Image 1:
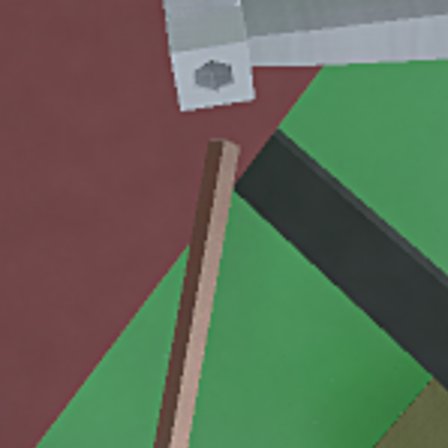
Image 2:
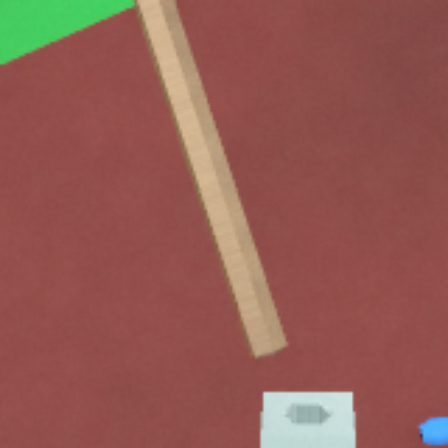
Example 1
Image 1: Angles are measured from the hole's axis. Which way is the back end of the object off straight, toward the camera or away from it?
Away from the camera, by 19°.
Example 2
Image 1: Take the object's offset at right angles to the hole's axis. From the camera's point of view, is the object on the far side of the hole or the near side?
The far side
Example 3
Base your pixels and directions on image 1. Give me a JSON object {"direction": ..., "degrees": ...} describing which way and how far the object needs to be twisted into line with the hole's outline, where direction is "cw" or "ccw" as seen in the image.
{"direction": "ccw", "degrees": 8}
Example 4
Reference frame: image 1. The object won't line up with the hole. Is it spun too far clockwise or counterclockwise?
It's spun 8° too far clockwise.
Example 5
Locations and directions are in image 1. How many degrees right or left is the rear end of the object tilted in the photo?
18° left.
